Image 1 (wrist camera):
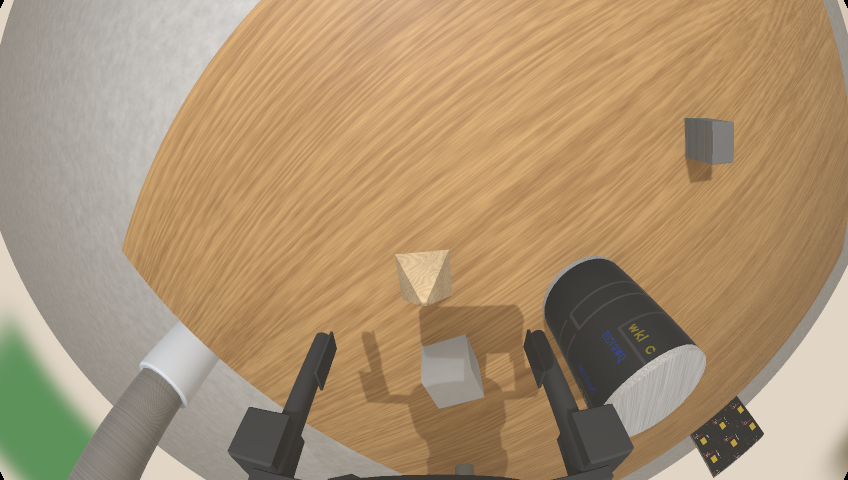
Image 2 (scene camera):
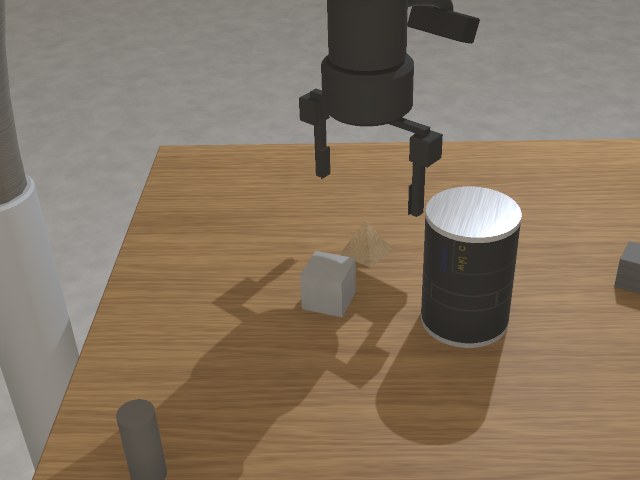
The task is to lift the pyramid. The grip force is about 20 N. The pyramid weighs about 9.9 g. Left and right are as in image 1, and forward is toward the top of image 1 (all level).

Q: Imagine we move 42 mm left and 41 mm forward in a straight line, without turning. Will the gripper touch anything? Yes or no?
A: No
